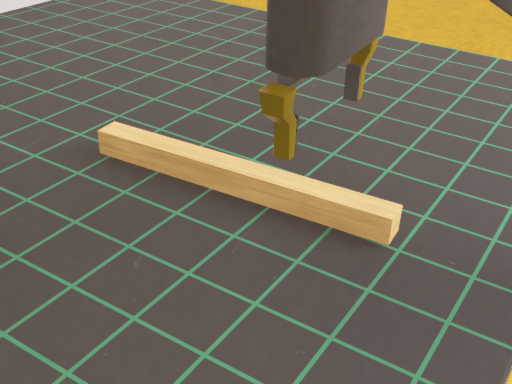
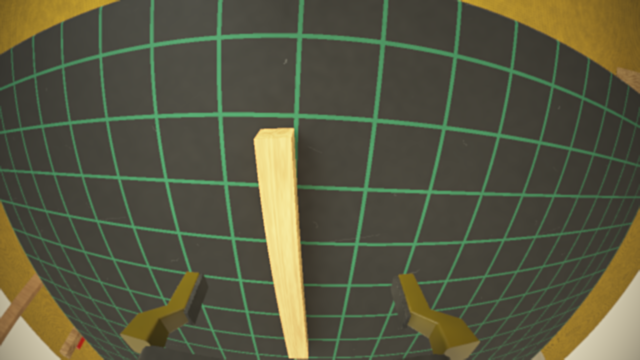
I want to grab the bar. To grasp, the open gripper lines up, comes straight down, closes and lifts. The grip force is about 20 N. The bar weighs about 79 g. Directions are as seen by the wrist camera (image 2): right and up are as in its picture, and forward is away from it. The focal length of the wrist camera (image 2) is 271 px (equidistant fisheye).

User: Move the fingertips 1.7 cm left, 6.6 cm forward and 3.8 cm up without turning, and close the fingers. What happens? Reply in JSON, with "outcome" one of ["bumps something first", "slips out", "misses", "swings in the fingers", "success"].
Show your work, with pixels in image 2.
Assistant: Open fingertips: (217, 199) and (347, 200)
Their height above the table: 0.6 cm
Way in: clear.
The fingers overlap it by 1.6 cm from their tips.
Width at the pads: 2.2 cm
Once gripped, the pads press on it head-on.
Weight: about 79 g
Center of mass: (289, 281), 8.1 cm horizontally from the middle of where it's gripped
The pads can hold that.
Answer: {"outcome": "success"}

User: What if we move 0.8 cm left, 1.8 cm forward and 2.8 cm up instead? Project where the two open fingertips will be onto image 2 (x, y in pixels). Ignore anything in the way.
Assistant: (203, 222) and (372, 223)

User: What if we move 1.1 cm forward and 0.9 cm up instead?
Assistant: (212, 259) and (388, 260)

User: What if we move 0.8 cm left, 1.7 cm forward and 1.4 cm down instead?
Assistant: (207, 290) and (369, 294)

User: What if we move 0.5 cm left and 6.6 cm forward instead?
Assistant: (234, 249) and (363, 250)

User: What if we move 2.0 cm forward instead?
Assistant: (219, 268) and (383, 269)

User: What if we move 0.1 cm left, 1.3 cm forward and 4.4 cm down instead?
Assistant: (221, 335) and (379, 338)
